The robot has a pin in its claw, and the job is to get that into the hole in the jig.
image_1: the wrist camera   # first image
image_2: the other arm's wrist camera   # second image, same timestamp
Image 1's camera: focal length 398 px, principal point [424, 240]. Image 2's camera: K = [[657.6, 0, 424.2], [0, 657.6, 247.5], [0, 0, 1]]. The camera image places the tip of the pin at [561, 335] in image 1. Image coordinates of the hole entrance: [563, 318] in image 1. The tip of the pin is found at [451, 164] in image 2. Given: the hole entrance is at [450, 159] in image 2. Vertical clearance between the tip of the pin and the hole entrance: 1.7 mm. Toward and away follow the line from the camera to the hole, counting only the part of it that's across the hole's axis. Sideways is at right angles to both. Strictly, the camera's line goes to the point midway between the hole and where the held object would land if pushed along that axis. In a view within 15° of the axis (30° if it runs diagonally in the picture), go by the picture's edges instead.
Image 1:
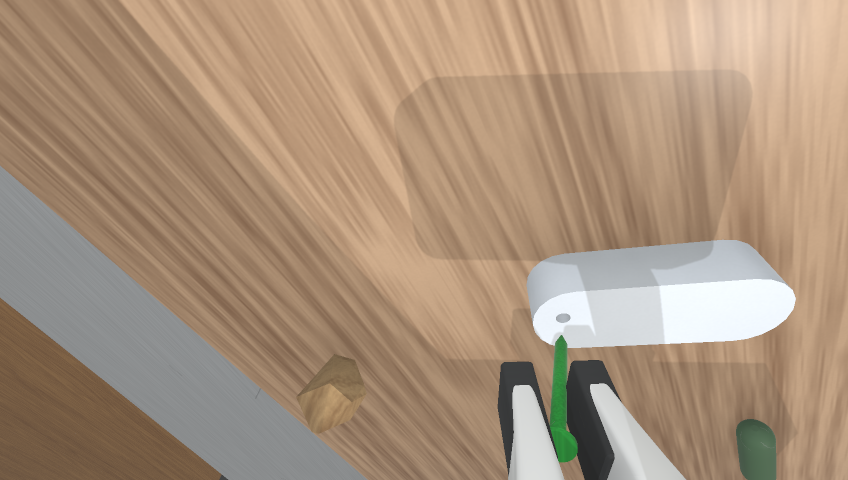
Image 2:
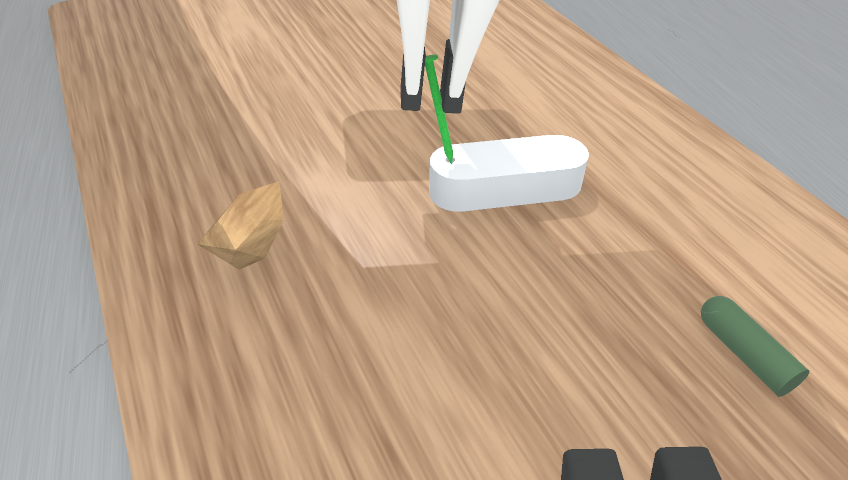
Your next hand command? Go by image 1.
Tilt the pin's tail end 7° to the right and 22° away from the viewer, pivoting on its tip. Move the pin 1.5 mm to the right and 5.0 mm toward the viewer. Then guide it straight in.
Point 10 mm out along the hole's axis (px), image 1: [570, 347]
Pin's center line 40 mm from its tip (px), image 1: [557, 445]
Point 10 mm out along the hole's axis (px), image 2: [451, 138]
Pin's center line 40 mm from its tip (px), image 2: [428, 58]
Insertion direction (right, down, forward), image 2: [-0.02, 0.71, 0.70]
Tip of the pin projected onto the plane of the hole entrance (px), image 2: [451, 167]
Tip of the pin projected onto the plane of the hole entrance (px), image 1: [560, 330]
